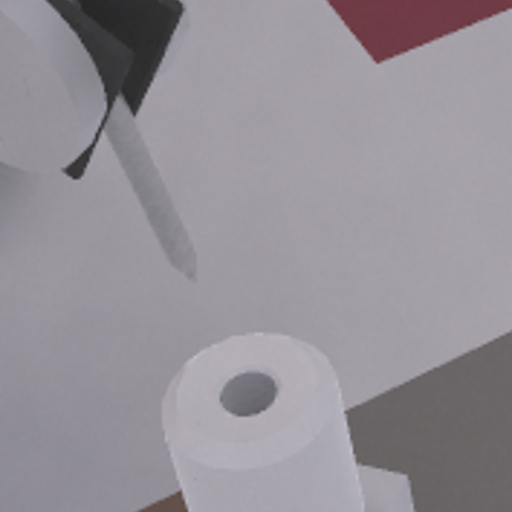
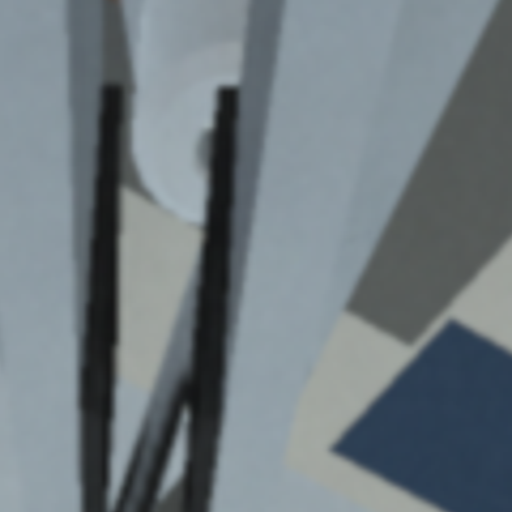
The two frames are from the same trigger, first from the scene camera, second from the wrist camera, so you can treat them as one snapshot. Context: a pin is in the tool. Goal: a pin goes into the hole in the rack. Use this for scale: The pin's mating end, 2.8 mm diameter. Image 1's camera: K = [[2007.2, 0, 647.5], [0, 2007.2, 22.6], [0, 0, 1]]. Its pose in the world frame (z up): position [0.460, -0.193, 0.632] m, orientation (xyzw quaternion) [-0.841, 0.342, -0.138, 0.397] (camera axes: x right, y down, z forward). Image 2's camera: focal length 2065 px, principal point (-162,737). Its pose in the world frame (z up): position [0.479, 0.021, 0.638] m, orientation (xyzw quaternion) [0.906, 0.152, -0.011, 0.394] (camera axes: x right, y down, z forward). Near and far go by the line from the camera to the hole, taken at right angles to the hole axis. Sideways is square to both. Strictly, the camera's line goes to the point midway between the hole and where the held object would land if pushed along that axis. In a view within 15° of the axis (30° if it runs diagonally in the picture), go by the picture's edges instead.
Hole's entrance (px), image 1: (247,390)
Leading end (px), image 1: (194,280)
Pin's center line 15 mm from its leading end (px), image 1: (149,187)
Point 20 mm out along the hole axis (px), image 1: (212,254)
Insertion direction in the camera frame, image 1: [0.04, 0.76, 0.65]
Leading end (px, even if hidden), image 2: (225,221)
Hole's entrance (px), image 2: (230,153)
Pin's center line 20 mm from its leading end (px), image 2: (179,366)
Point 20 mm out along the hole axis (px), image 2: (228,282)
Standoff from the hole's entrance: 16 mm
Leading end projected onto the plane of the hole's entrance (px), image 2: (227,124)
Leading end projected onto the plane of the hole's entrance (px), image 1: (222,384)

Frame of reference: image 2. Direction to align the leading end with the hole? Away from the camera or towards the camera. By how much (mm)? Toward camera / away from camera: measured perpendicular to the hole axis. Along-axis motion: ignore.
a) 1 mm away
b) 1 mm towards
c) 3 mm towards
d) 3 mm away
d
